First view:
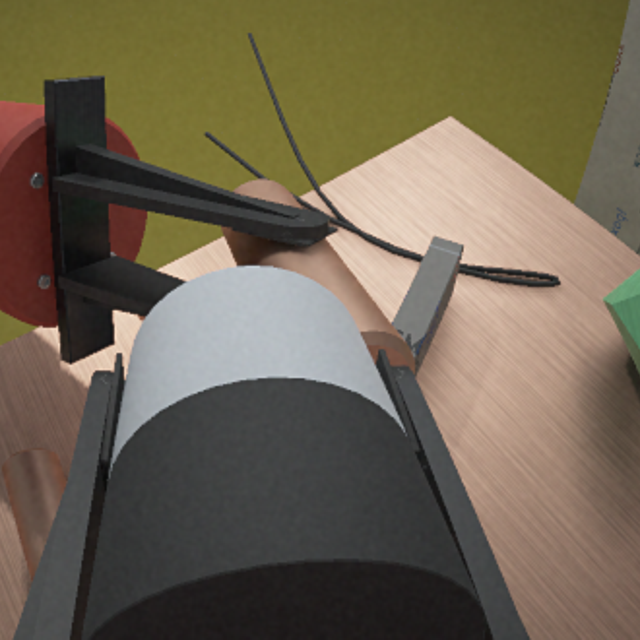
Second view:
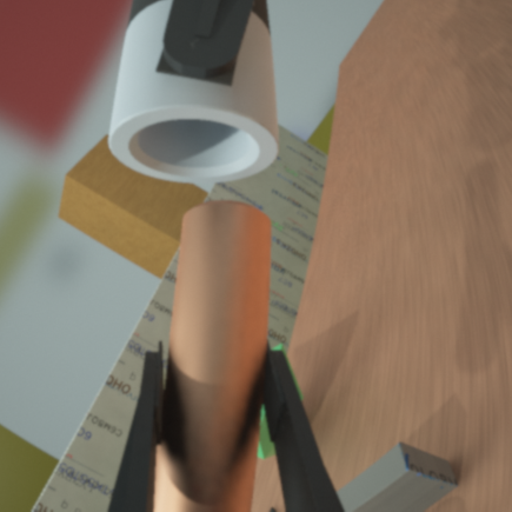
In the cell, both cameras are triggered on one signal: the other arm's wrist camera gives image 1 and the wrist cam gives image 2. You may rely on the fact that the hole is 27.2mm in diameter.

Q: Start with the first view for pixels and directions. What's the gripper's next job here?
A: Swing the held shaft's tail end 6 degrees to the right and 5 degrees away from the viewer, pivoting on its tip. Shift the held shaft 19 mm to the left and 17 mm toward the viewer. Then guide it straight in.
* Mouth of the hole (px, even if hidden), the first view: [247, 371]
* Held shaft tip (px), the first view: [360, 390]
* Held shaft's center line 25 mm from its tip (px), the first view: [322, 325]
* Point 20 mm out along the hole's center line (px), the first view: [240, 317]
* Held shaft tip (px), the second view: [227, 216]
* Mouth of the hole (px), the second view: [193, 152]
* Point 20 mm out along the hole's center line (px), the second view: [189, 234]
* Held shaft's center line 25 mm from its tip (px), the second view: [221, 302]
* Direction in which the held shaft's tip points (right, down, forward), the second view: [0.10, -0.91, 0.40]
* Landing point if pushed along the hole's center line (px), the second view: [228, 189]
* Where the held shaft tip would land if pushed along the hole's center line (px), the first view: [370, 415]
